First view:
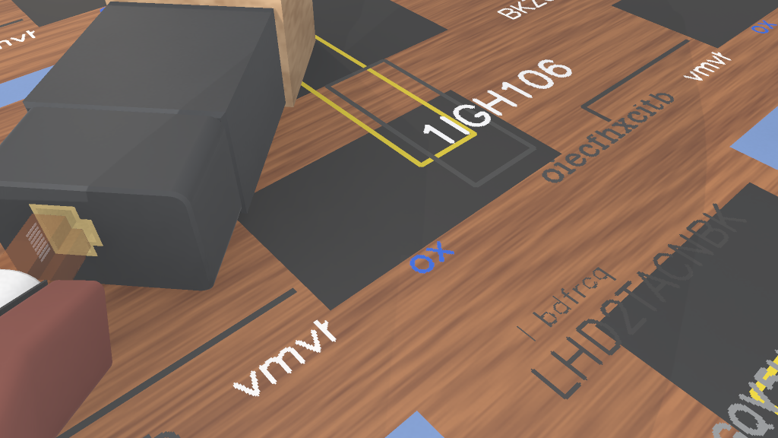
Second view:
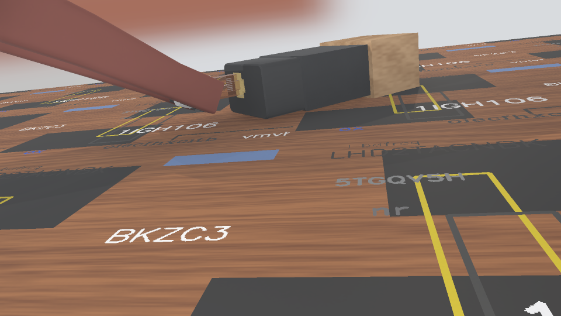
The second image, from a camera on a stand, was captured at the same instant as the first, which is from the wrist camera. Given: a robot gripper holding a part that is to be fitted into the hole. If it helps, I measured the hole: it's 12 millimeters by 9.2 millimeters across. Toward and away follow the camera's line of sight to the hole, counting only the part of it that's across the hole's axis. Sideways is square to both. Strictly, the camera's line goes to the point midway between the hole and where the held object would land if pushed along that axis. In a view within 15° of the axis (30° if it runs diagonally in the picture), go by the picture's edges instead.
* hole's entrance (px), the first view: (64, 231)
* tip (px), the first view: (60, 235)
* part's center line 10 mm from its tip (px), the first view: (35, 274)
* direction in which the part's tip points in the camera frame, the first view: [0.10, -0.70, 0.71]
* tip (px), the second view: (235, 84)
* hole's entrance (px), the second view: (238, 85)
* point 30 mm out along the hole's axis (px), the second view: (189, 95)
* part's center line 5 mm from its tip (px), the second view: (227, 86)
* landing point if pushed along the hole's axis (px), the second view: (238, 83)
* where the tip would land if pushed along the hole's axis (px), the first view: (65, 227)
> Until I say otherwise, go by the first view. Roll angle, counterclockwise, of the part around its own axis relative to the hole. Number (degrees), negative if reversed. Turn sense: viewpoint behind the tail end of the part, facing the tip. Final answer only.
0
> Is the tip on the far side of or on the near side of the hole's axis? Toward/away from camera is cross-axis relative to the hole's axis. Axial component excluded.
near side
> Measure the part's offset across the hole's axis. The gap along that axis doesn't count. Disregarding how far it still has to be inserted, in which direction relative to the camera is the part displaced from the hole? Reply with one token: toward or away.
toward
